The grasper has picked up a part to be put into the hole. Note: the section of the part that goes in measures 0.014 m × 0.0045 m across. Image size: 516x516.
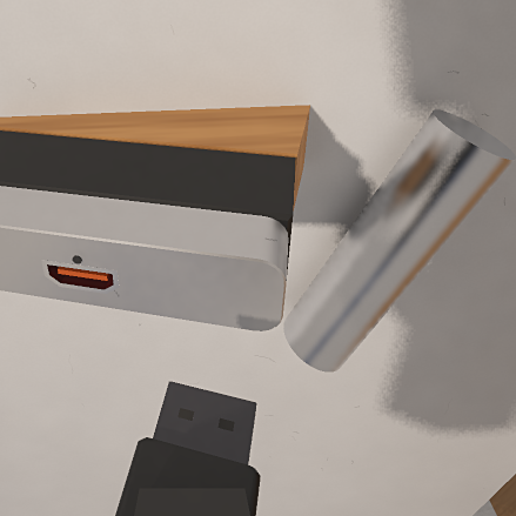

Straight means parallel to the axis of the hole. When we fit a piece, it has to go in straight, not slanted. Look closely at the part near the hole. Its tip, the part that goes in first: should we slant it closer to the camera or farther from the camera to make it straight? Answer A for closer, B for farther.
B
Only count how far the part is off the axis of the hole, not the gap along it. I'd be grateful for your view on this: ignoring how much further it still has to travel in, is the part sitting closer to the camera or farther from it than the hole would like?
closer
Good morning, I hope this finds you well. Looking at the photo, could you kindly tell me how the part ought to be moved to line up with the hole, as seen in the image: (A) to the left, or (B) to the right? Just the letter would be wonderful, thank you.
A
